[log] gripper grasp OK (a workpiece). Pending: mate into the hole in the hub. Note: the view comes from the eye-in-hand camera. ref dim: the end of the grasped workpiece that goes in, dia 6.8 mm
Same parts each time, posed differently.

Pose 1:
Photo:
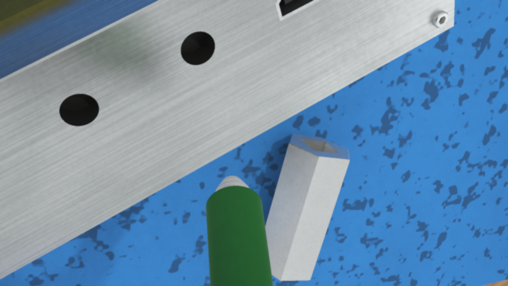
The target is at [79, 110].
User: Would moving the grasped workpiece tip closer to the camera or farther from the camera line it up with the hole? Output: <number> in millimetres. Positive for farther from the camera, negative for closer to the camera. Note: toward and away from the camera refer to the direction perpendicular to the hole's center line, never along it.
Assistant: -14.2

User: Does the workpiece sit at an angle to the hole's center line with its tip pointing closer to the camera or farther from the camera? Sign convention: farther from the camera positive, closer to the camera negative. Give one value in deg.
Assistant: +5

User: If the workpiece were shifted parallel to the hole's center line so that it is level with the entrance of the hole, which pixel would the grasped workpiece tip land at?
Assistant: [192, 119]

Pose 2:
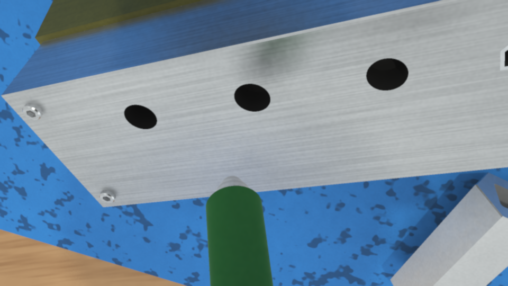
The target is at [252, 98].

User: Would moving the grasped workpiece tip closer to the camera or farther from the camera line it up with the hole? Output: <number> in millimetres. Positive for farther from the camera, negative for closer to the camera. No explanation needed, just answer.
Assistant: -7.9

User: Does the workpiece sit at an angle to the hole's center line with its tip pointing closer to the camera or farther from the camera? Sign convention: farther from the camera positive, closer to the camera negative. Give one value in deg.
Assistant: +12

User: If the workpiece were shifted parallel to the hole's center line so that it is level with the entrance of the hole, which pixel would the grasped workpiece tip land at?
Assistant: [245, 123]

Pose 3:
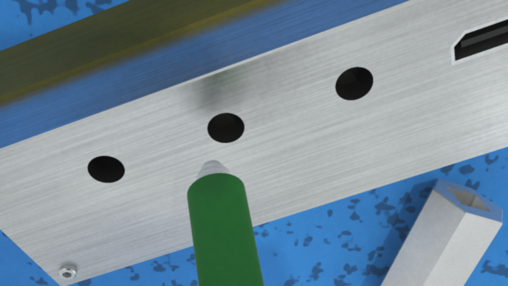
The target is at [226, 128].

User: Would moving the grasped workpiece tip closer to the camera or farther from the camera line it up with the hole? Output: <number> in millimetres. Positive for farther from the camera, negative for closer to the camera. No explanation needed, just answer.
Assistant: -1.1

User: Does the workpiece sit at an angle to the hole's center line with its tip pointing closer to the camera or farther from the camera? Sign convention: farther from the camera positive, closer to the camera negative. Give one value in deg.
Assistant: -6

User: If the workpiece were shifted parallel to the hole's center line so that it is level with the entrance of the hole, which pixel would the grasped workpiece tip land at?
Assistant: [210, 133]
